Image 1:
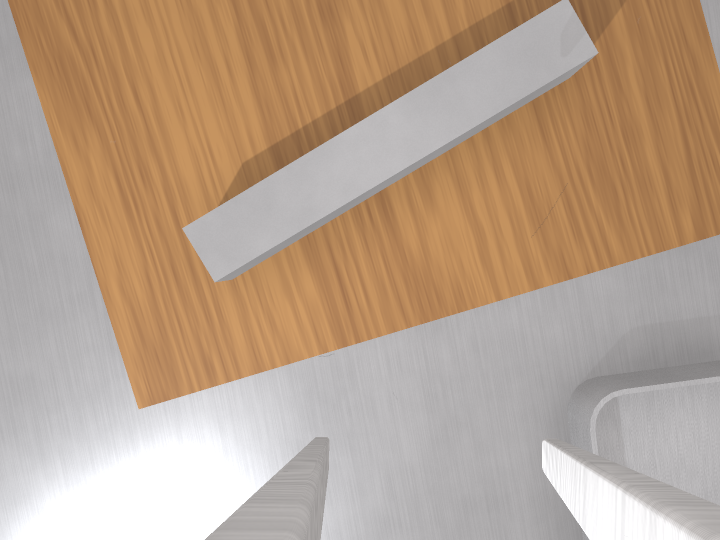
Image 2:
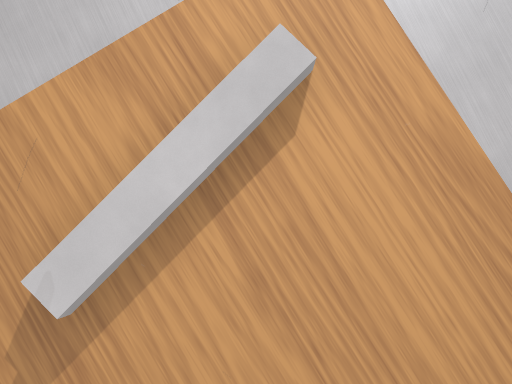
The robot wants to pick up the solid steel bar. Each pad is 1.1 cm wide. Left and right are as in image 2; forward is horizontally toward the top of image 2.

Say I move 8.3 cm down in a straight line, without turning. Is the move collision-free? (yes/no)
yes
